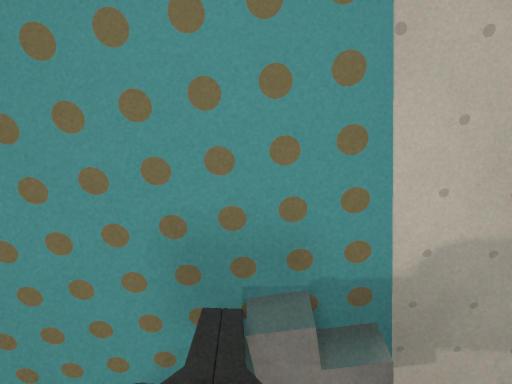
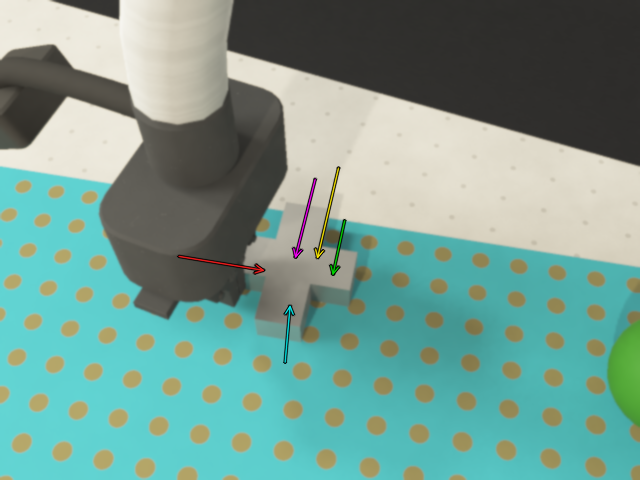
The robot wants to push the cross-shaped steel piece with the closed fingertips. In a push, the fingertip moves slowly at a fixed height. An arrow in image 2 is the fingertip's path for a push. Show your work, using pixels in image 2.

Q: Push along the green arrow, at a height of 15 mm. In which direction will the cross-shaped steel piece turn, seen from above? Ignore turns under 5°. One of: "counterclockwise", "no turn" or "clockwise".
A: Center of mass: [293, 269]
Path: [344, 220] to [333, 273]
Looking along the push, its line passes 25 mm left of the center of mass.
Pushing on the left turns it clockwise.
Answer: clockwise
